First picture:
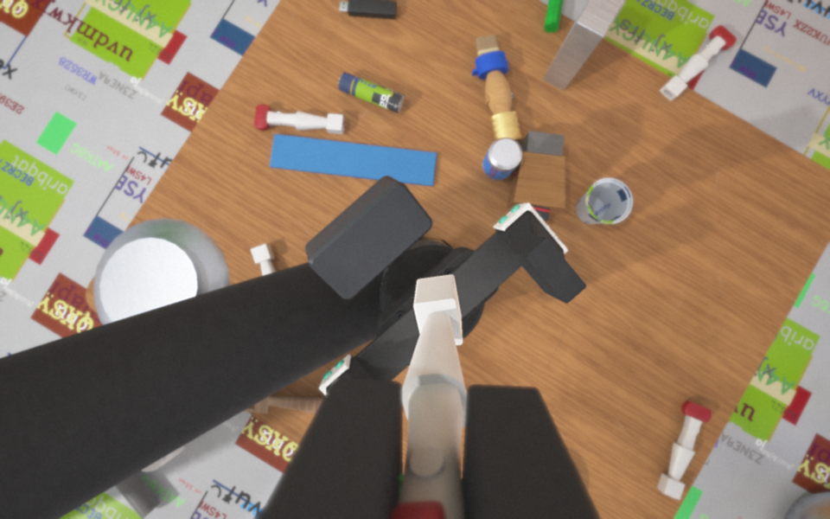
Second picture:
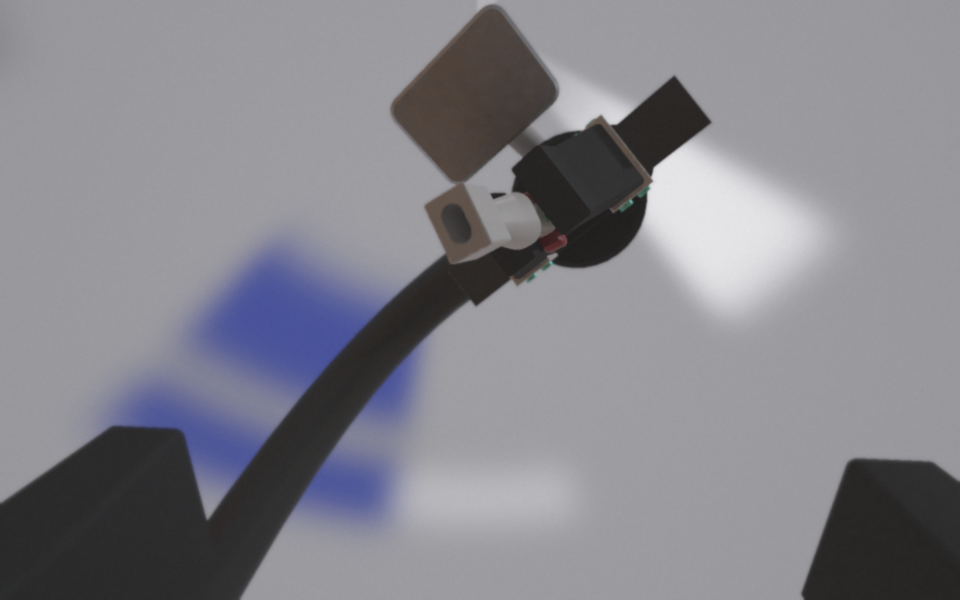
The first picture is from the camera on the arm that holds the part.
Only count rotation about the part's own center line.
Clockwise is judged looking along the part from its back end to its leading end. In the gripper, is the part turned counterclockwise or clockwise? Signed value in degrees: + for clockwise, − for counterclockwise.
-11.3
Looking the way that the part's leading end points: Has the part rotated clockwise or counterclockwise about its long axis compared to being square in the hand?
Counterclockwise
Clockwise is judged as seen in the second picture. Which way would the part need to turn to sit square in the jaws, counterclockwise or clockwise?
Counterclockwise
